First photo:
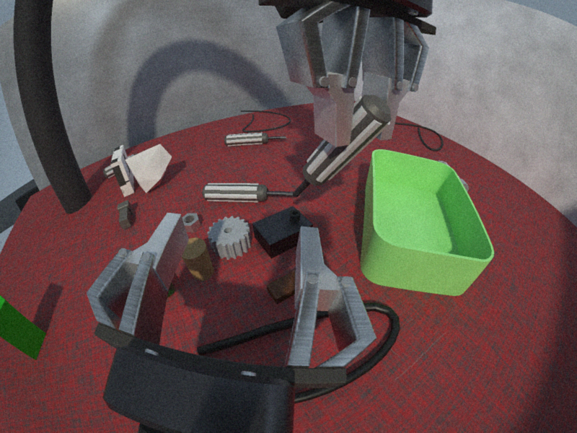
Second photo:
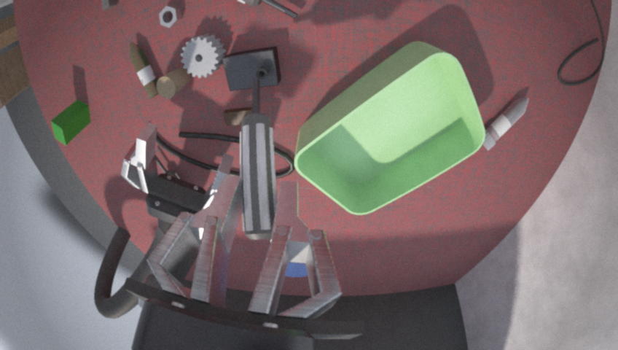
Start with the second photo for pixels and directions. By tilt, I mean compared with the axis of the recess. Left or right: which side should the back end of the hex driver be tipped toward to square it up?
Left
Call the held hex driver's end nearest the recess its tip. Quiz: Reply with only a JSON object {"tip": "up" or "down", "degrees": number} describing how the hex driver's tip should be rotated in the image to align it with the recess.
{"tip": "down", "degrees": 33.2}
